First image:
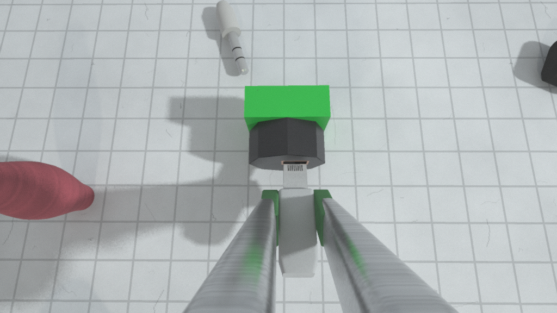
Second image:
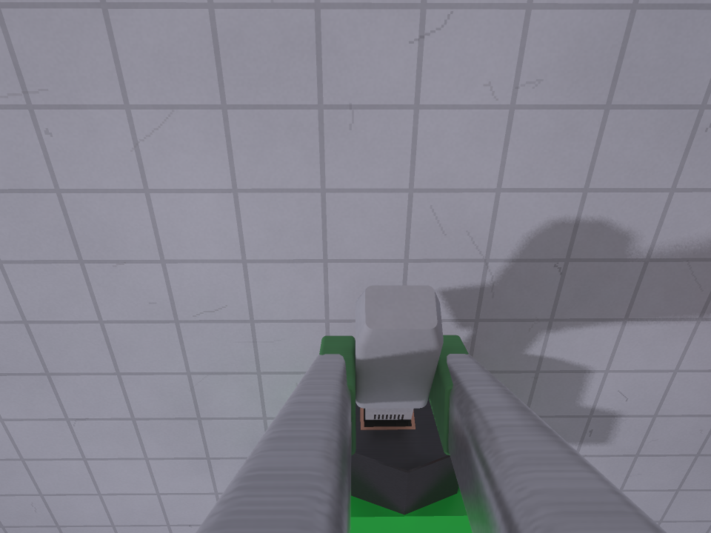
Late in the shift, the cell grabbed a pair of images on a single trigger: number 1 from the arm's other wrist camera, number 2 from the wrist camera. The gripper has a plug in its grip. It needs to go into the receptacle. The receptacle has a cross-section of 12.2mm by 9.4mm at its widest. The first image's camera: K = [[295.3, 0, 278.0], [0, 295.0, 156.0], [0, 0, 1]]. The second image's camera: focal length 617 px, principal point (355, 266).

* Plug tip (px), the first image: (294, 167)
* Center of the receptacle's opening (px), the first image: (294, 162)
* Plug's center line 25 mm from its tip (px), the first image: (296, 212)
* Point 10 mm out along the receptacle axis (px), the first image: (295, 181)
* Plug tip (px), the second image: (387, 407)
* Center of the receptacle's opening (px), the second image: (387, 415)
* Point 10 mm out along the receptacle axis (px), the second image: (388, 389)
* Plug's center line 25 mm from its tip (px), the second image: (392, 367)
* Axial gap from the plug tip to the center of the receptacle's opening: 2.4 mm
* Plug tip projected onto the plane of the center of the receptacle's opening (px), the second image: (387, 413)
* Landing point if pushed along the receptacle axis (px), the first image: (294, 162)
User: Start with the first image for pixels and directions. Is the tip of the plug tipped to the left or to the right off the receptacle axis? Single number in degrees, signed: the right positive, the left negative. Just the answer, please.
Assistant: -1
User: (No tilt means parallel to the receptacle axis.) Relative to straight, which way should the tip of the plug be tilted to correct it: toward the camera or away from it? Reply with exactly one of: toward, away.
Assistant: toward
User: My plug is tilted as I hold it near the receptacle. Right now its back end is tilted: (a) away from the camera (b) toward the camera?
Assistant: b
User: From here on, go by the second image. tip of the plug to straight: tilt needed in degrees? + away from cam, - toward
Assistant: -20°
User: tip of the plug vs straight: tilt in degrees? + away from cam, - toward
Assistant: +20°
